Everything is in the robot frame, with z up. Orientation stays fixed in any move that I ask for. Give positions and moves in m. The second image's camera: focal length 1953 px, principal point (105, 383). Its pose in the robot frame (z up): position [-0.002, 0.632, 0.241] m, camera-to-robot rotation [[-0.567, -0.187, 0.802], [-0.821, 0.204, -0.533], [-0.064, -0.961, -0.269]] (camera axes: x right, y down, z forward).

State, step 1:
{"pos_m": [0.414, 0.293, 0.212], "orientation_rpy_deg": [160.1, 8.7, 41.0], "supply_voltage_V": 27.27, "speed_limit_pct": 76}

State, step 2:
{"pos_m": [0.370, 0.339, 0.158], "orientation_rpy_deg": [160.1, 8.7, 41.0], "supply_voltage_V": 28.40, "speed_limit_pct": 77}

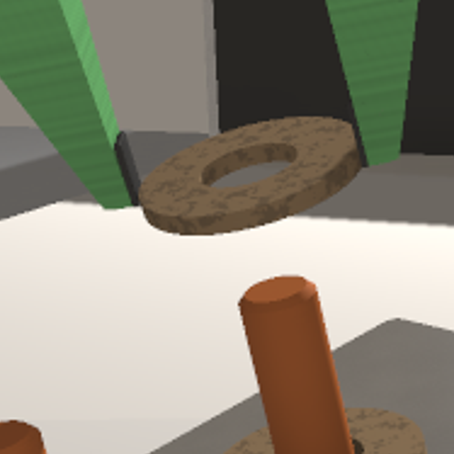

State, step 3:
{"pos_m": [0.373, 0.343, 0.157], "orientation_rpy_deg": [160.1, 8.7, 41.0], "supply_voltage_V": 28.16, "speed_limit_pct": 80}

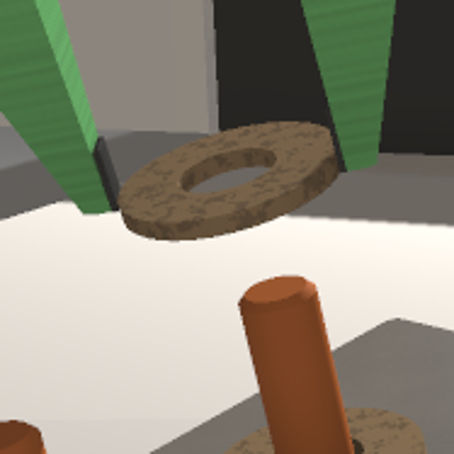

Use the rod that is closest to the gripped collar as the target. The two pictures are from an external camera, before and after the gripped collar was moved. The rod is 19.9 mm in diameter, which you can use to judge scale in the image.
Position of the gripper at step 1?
[0.414, 0.293, 0.212]
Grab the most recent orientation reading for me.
[160.1, 8.7, 41.0]
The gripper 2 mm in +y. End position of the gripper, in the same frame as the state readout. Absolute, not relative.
[0.373, 0.345, 0.157]
